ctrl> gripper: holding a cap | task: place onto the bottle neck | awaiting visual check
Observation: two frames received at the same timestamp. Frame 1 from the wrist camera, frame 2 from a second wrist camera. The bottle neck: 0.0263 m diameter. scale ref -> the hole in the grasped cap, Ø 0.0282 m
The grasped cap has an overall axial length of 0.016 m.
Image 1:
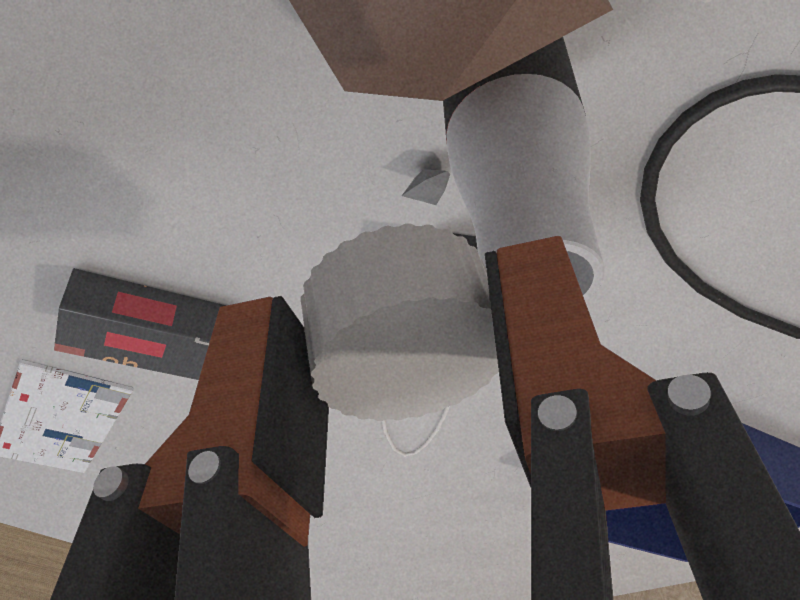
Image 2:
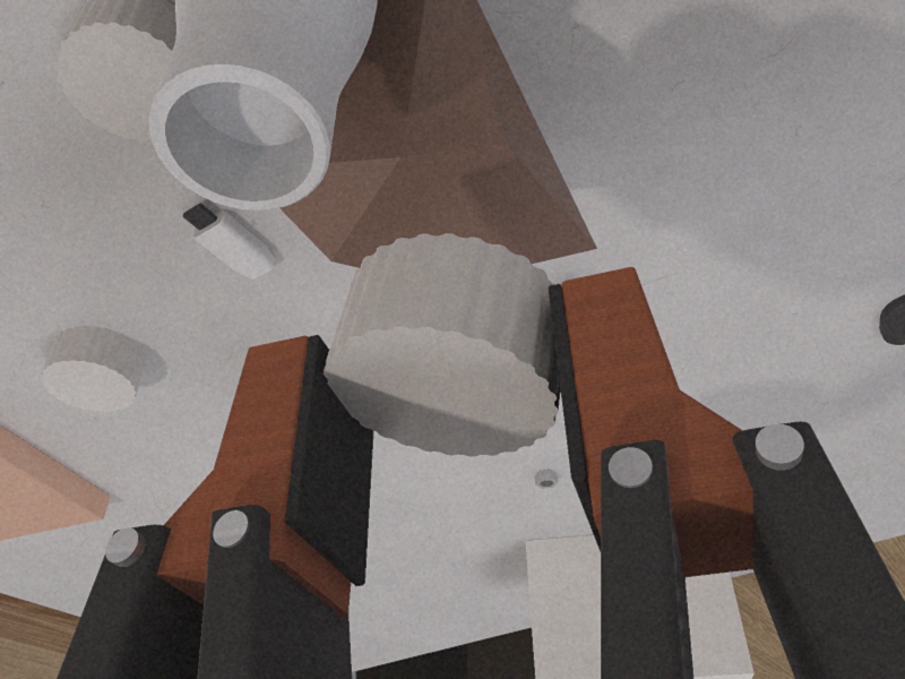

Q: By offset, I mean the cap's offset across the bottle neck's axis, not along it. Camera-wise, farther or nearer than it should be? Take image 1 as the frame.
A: Nearer

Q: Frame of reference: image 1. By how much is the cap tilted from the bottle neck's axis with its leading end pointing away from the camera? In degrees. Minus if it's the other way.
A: 1

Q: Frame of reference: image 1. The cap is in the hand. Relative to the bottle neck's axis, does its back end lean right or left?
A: right
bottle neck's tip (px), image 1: x=543, y=282
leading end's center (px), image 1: x=394, y=293
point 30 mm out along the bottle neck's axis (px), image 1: x=565, y=405
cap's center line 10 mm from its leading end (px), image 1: x=405, y=336
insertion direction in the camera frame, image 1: [-0.02, -0.79, 0.61]
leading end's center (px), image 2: x=458, y=310
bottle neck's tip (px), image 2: x=240, y=145
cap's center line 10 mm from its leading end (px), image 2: x=447, y=363
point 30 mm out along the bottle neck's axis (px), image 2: x=202, y=296
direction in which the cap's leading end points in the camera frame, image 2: [0.17, -0.80, 0.58]
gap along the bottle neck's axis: 16.8 mm
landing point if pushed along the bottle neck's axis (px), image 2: x=456, y=234
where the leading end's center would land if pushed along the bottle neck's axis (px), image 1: x=393, y=225

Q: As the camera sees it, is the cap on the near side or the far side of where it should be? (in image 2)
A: the far side

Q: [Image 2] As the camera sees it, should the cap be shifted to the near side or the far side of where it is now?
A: the near side
